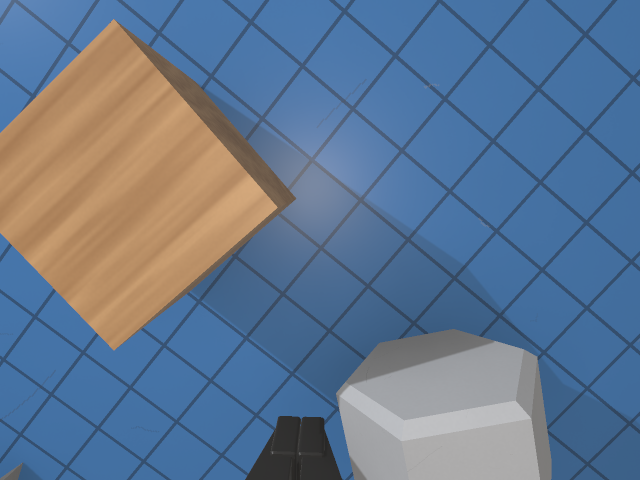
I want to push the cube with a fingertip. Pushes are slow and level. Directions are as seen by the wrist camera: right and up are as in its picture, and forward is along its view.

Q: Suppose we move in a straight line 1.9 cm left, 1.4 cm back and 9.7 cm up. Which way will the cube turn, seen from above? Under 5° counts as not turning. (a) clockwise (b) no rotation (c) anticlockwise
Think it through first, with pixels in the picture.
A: The push goes from [300, 433] to [234, 128].
In the picture, it goes mostly up.
The center of mass is at [162, 192]. Projected to the push's height, it's at [175, 191].
The push's line passes right of the center of mass.
Pushing up, right of the center of mass, turns it counterclockwise.
Answer: c
